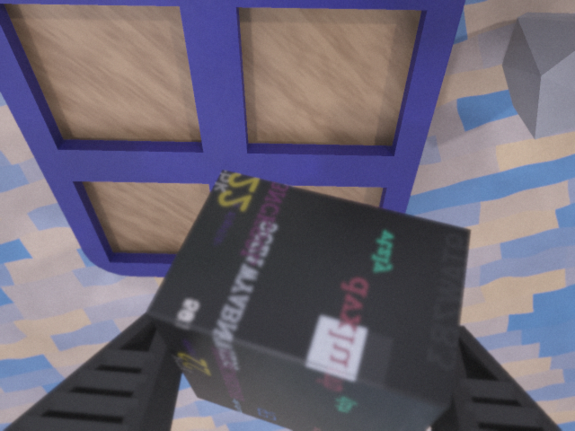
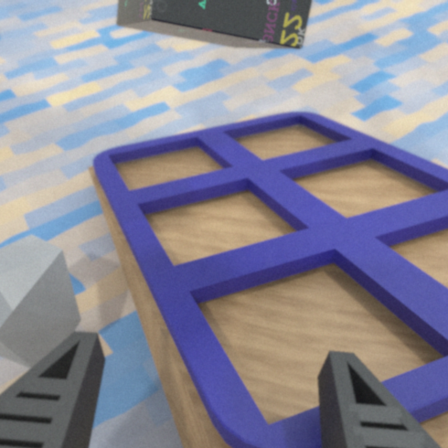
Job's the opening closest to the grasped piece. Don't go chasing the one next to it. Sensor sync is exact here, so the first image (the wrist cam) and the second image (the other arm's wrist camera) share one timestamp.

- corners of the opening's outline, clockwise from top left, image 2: (137, 204), (247, 177), (309, 228), (173, 265)
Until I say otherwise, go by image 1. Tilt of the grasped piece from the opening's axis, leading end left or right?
right
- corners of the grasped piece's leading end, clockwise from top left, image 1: (226, 170), (467, 228), (414, 331), (245, 282)
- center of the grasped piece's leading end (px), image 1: (332, 261)
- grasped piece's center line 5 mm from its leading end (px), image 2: (204, 17)
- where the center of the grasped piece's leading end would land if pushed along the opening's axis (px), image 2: (214, 213)
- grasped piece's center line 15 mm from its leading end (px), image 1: (312, 328)
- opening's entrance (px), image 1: (325, 91)
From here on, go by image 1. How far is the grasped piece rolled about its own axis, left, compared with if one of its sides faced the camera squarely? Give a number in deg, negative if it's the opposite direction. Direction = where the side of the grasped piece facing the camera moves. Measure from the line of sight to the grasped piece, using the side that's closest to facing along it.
5.1
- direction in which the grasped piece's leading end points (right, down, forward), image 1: [0.31, -0.77, 0.56]
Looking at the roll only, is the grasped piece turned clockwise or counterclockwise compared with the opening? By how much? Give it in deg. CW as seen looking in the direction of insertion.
0.0 deg
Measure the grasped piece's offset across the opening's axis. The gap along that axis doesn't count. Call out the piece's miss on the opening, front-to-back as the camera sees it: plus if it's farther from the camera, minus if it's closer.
+1.6 mm
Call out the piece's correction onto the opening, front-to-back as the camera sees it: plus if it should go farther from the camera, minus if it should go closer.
-1.6 mm
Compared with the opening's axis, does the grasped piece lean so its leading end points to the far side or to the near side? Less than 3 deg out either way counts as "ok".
near side
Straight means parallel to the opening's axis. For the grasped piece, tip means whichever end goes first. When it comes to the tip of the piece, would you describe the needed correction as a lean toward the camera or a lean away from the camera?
Away
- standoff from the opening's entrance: 58.3 mm
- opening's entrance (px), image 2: (216, 215)
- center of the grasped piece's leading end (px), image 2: (201, 36)
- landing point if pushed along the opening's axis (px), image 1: (324, 96)
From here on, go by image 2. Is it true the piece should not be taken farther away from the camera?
Yes
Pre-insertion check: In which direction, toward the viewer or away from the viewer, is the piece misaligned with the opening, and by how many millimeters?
Away from the viewer, 1.5 mm
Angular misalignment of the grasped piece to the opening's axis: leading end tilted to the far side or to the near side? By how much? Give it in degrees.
near side, 11.5 deg
